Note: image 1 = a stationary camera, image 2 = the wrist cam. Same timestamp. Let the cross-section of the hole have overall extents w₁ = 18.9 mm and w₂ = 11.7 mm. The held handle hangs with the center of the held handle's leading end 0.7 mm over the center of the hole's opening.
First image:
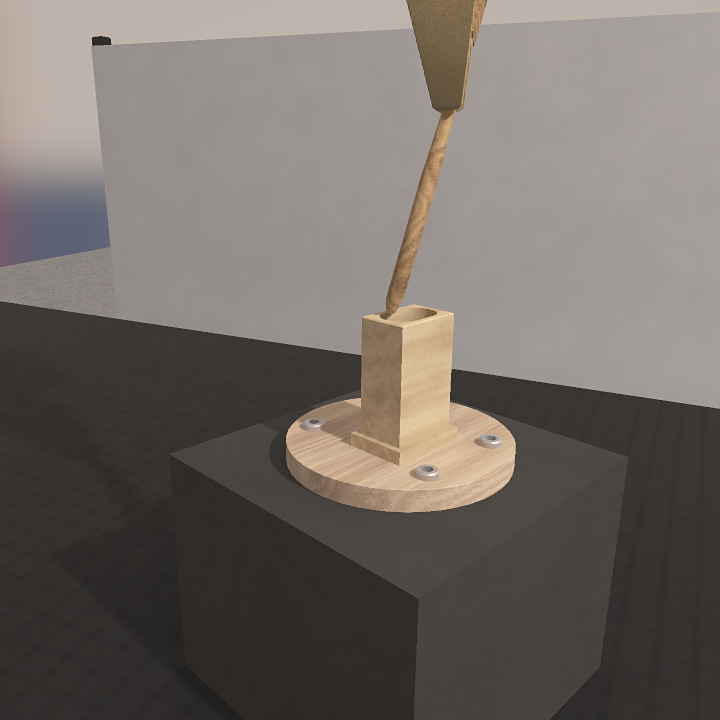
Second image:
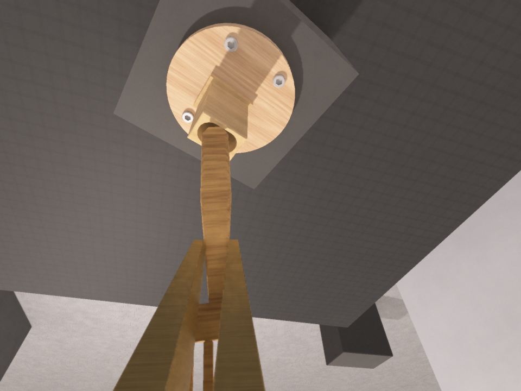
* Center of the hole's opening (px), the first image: [408, 314]
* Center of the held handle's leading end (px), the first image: [391, 311]
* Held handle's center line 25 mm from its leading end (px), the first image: [415, 226]
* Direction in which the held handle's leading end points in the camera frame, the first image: [-0.26, 0.93, 0.25]
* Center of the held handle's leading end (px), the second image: [215, 129]
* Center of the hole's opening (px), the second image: [217, 138]
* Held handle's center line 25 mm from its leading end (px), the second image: [215, 172]
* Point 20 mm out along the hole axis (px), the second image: [212, 163]
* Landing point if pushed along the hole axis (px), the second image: [215, 128]
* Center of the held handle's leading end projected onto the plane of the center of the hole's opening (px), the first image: [391, 314]
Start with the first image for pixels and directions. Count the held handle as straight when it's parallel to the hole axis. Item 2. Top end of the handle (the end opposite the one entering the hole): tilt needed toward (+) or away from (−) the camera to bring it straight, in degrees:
3°
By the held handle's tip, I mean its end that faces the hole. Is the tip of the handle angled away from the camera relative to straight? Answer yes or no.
no
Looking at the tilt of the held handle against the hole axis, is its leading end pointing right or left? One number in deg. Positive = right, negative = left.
-15
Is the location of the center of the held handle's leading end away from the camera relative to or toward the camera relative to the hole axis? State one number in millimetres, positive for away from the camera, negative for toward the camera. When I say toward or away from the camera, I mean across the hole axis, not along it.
0
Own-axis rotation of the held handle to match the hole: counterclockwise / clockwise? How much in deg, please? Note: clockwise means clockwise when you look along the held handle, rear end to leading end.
Clockwise, 34°
